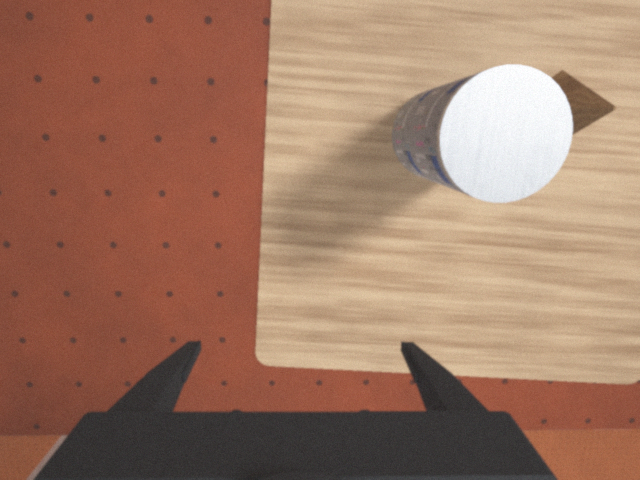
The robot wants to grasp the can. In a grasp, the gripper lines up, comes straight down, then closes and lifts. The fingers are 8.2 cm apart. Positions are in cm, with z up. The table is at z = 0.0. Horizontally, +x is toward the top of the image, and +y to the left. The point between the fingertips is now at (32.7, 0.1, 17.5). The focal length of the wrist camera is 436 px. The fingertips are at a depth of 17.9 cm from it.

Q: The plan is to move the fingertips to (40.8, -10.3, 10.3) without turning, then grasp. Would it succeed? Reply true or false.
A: true
